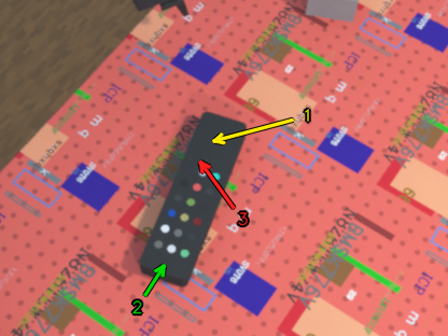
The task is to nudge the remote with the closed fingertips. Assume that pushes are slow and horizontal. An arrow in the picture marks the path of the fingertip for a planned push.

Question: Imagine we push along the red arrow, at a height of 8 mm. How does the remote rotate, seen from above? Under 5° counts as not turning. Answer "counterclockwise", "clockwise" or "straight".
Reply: counterclockwise
